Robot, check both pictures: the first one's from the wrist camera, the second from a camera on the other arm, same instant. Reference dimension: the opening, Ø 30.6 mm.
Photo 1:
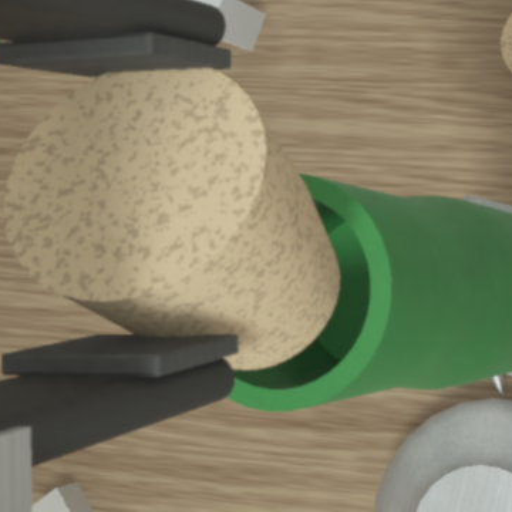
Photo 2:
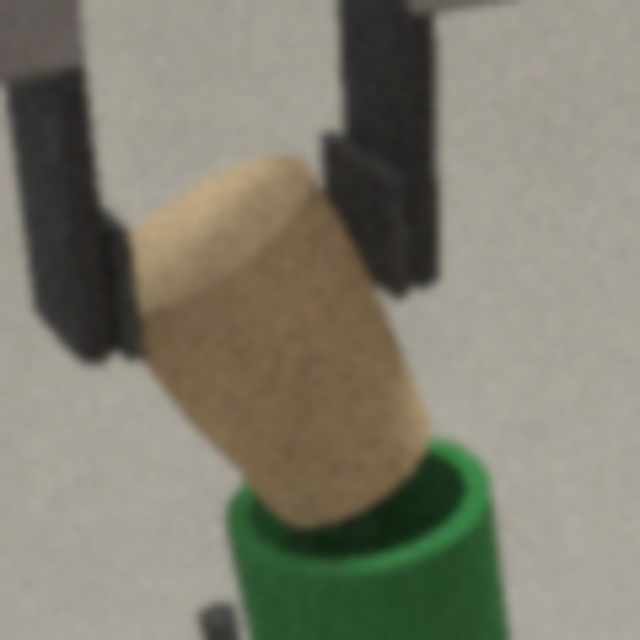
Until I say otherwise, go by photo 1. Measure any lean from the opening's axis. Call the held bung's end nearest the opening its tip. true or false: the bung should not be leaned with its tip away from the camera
true
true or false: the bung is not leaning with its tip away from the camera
false
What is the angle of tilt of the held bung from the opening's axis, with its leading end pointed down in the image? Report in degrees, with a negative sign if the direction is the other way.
20
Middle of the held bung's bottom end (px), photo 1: [260, 290]
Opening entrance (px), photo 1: [279, 290]
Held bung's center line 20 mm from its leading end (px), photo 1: [204, 238]
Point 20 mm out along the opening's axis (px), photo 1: [209, 290]
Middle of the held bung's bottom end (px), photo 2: [351, 460]
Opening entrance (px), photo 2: [357, 498]
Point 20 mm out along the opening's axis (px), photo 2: [336, 369]
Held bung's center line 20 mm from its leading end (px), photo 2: [278, 349]
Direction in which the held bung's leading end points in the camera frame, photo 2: [0.47, 0.74, 0.49]
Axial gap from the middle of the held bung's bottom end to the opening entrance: 6.0 mm
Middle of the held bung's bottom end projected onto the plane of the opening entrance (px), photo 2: [357, 498]
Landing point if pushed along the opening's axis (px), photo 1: [279, 290]
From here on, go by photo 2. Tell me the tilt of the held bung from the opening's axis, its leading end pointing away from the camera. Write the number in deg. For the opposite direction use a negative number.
3
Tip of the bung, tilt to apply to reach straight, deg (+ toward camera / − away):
3°
